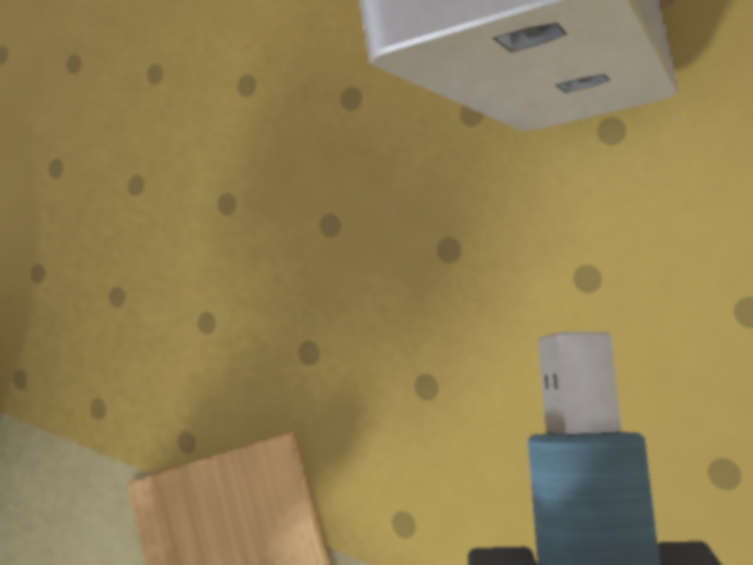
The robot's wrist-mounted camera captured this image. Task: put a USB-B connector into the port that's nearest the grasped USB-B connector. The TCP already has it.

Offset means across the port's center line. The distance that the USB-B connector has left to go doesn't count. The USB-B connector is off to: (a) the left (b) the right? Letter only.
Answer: a

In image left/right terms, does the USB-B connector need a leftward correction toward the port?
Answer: No

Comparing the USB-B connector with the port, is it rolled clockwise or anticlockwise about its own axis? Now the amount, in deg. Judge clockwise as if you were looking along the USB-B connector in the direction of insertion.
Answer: Clockwise, 32°

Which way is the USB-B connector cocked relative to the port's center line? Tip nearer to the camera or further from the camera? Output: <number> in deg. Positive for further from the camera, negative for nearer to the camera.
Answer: +9

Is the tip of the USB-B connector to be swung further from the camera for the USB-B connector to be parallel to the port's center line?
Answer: No

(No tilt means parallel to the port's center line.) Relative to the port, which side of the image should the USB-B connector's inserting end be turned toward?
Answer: Left

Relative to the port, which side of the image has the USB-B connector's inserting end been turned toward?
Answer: Right

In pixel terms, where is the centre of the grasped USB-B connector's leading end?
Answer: (574, 334)

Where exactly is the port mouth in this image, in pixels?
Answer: (531, 36)

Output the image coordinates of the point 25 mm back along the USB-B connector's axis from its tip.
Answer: (595, 550)

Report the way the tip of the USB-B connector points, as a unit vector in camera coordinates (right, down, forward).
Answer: [-0.03, -0.95, 0.30]

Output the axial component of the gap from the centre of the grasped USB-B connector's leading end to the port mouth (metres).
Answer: 0.040 m

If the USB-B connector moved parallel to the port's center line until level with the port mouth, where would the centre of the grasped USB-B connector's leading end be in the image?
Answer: (517, 38)

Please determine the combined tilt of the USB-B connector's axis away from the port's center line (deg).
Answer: 11°
